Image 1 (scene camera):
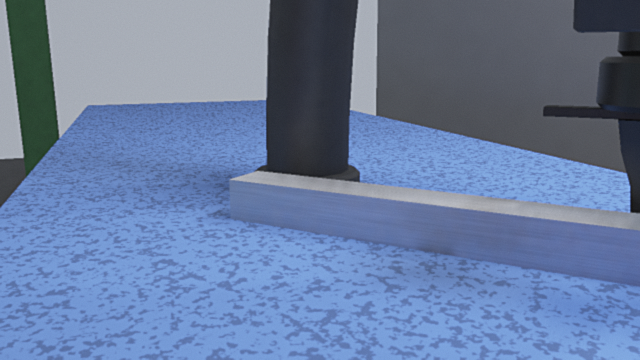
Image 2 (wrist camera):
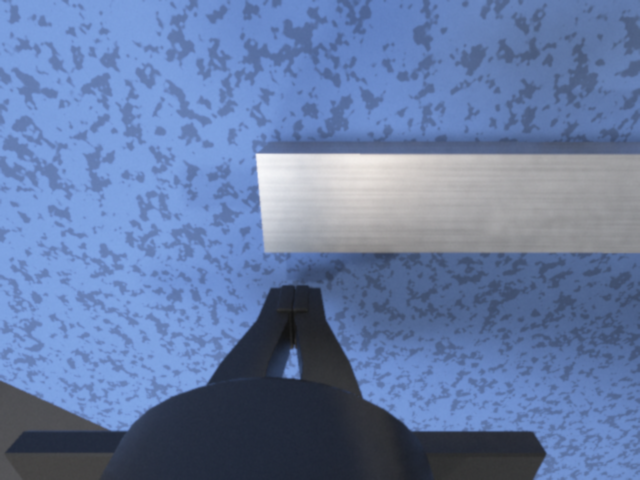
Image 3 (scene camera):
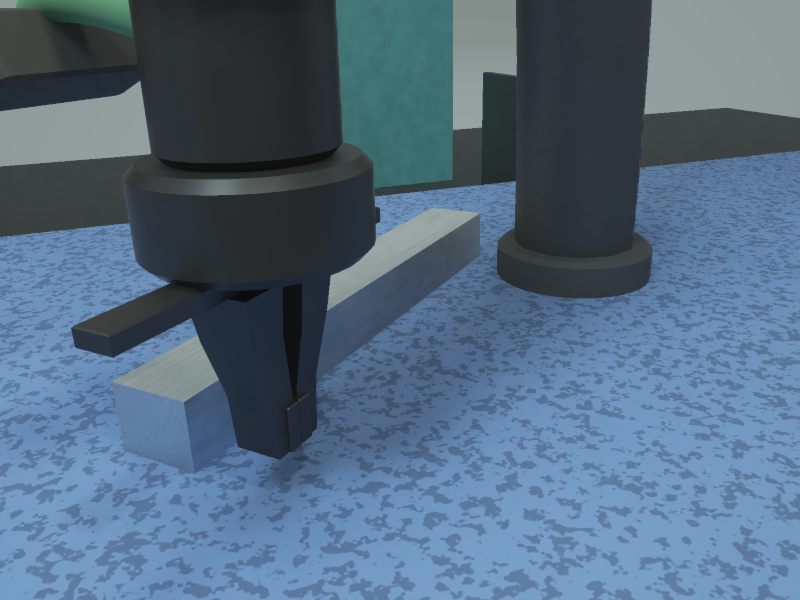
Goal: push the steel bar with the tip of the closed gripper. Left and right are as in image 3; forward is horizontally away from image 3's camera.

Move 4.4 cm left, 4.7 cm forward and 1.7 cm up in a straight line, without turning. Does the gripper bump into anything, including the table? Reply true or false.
true
